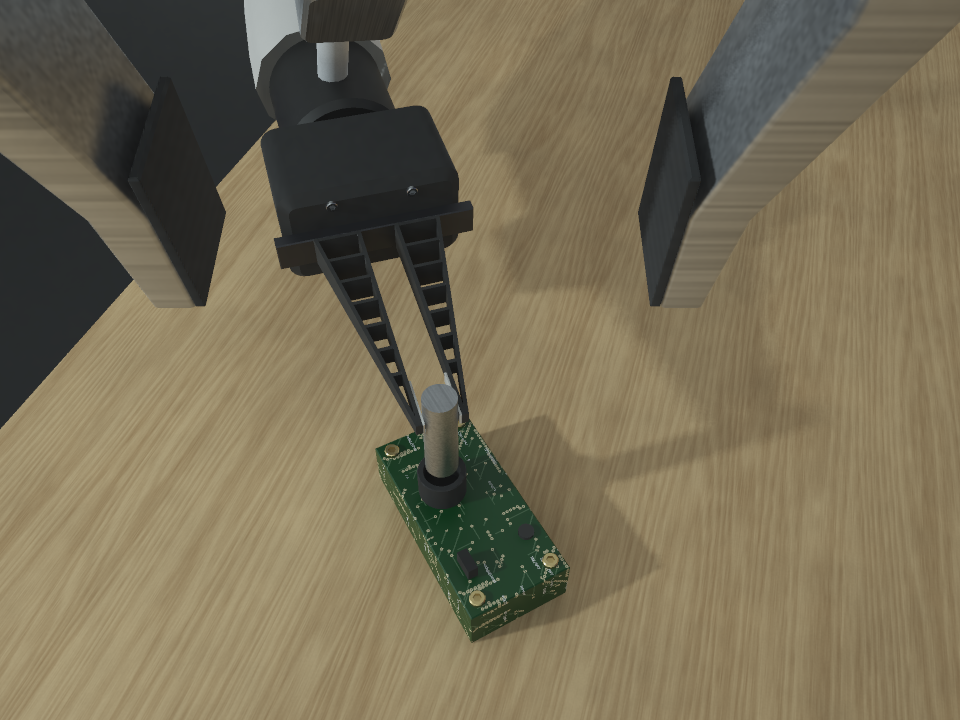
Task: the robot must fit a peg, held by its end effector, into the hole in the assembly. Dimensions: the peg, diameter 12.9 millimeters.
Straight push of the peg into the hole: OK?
Not yet. Move the peg 1 mm further from the camera. Then guide it straight in.
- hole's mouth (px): x=441, y=470
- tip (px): x=441, y=463
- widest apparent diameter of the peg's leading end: 33 px
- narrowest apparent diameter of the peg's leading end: 28 px
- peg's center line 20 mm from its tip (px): x=440, y=433
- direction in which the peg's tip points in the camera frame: [-0.02, 0.66, 0.75]
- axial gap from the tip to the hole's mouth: 6 mm
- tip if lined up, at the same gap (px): x=441, y=461
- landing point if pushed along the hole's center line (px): x=442, y=472
